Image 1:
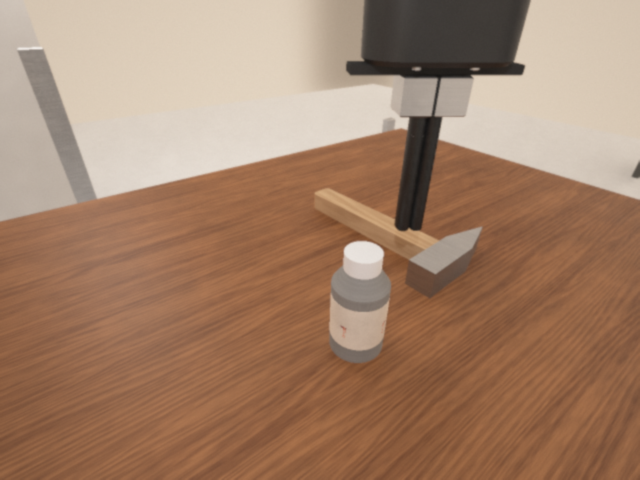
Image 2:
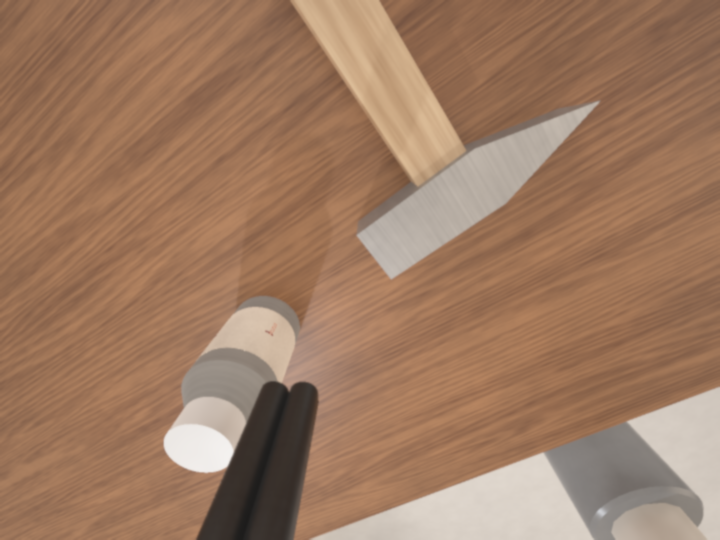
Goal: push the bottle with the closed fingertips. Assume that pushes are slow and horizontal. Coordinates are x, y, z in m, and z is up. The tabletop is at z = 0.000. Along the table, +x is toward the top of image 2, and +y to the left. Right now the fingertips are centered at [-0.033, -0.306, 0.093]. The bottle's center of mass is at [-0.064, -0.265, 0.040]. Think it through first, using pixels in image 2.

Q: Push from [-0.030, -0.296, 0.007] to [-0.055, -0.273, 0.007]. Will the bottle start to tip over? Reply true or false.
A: Center of mass: [245, 363]
Path: [306, 285] to [274, 319]
The push is 0.007 m up, and the edge of the base is 0.022 m past the center of mass.
Tipping takes table friction over about 3.1, and most tables have less.
Answer: false
